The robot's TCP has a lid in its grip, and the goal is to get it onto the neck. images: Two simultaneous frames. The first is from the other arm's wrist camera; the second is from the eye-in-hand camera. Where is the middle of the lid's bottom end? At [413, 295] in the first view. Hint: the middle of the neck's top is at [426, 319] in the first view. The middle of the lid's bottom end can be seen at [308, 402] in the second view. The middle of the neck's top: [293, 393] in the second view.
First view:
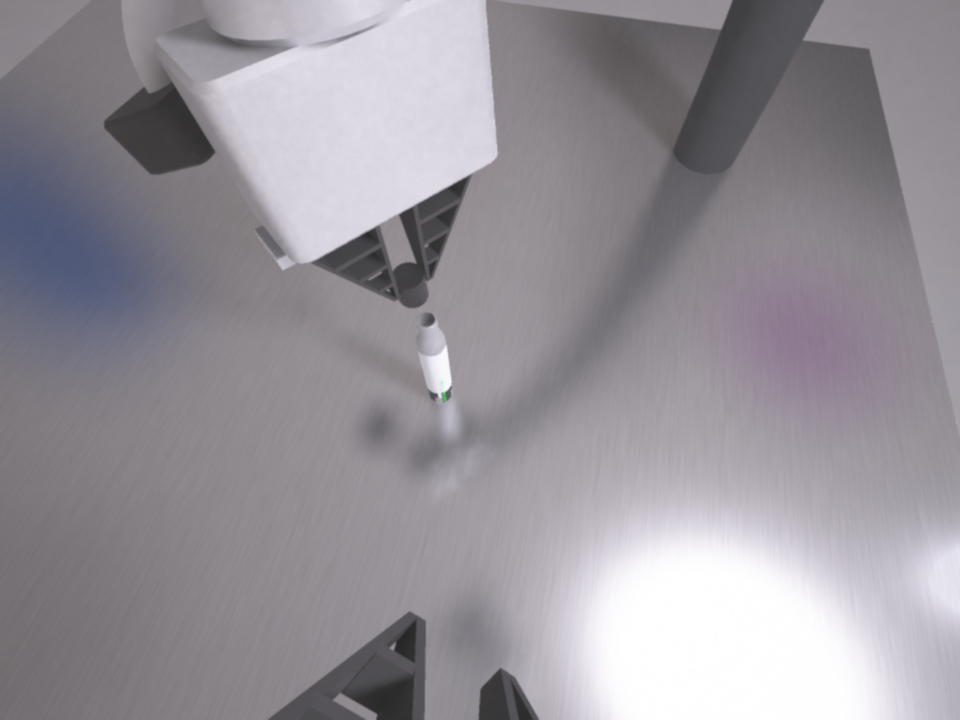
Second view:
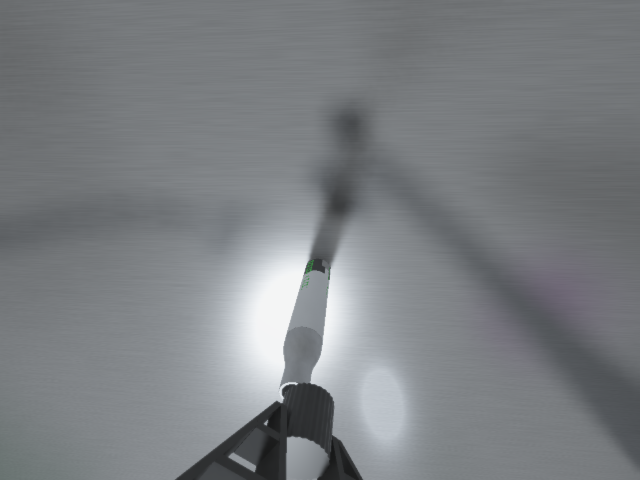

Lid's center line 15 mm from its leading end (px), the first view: [408, 278]
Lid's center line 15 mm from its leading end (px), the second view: [300, 448]
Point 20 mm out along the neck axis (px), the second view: [282, 448]
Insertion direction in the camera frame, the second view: [0.08, -0.36, 0.93]
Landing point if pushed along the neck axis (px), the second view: [312, 377]
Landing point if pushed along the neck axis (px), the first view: [415, 305]

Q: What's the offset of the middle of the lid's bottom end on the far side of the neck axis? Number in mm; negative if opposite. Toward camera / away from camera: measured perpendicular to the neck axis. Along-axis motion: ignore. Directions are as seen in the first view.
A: 10

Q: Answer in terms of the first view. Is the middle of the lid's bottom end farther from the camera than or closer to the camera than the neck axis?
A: Farther
